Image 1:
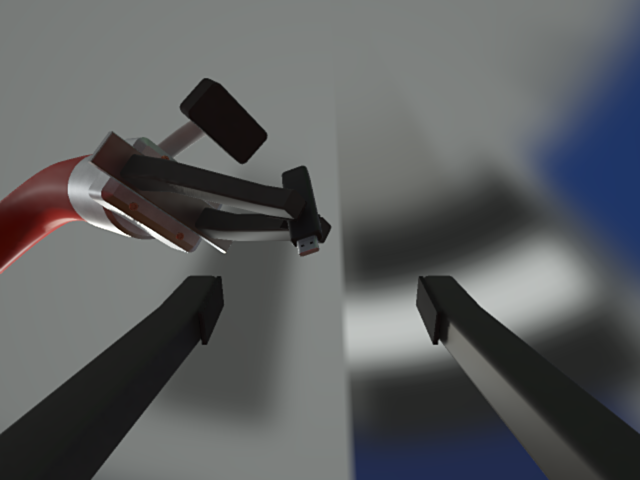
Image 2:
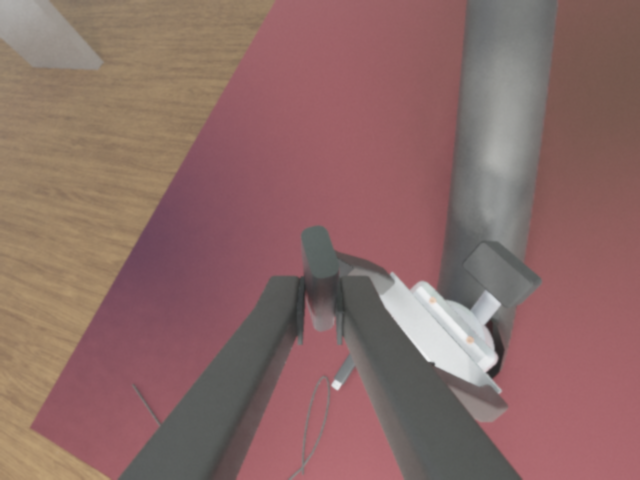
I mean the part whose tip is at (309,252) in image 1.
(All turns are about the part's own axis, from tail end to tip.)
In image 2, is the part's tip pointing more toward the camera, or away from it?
Away
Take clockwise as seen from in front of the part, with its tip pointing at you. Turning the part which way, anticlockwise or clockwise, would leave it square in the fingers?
Anticlockwise
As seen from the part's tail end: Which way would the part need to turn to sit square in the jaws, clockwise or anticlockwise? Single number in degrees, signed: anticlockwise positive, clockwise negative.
-16
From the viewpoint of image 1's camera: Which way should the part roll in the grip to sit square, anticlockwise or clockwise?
Anticlockwise
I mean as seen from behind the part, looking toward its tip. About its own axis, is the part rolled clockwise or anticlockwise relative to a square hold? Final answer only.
Anticlockwise
